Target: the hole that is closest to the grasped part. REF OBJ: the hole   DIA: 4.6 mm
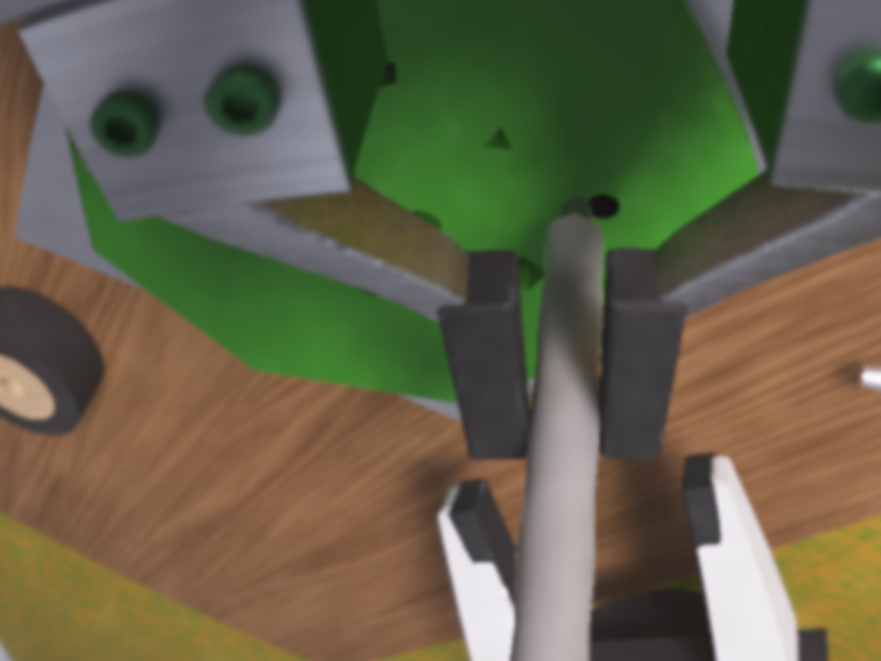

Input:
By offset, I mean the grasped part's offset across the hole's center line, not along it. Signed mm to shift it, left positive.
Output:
-3.6 mm
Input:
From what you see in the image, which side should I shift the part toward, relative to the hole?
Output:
The right
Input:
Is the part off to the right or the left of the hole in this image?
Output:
The left
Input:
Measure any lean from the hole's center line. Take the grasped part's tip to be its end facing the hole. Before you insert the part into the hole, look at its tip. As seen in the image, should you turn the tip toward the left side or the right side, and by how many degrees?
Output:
The left side, 2 degrees
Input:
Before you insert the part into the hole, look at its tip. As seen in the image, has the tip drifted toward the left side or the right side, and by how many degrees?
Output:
The right side, 2 degrees
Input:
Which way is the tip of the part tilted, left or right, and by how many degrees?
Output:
Right, 2 degrees
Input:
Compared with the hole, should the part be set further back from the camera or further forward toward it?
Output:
Further back
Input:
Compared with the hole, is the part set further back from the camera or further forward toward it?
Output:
Further forward
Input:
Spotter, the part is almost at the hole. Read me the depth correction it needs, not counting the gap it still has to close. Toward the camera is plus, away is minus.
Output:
-2.3 mm
